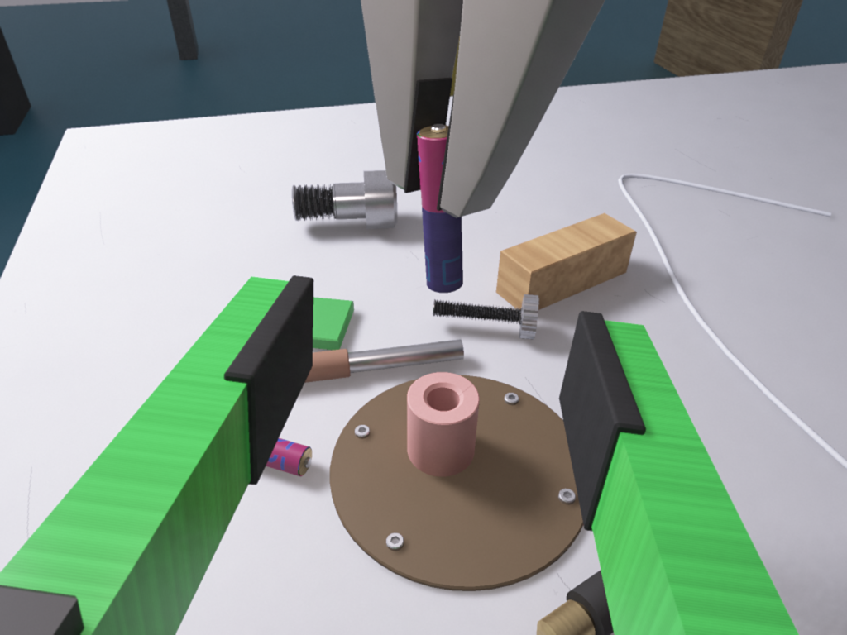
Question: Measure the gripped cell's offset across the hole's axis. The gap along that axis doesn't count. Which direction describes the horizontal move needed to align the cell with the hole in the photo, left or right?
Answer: Right
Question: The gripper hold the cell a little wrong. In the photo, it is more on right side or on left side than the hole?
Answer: Left side
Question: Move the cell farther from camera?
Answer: No
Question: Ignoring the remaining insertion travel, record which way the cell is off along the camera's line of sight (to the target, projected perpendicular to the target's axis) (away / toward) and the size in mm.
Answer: Away, 1 mm
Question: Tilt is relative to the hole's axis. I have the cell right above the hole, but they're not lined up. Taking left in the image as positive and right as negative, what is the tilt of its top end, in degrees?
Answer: 4°
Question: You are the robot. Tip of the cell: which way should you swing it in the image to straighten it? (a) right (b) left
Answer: b
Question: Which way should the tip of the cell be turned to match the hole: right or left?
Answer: Left
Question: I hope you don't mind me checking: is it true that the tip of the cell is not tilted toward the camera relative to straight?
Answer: No
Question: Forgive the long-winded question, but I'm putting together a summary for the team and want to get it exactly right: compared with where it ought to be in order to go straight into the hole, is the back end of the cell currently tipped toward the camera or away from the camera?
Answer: Away
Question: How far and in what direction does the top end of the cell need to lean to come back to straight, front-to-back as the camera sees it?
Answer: 4° toward the camera
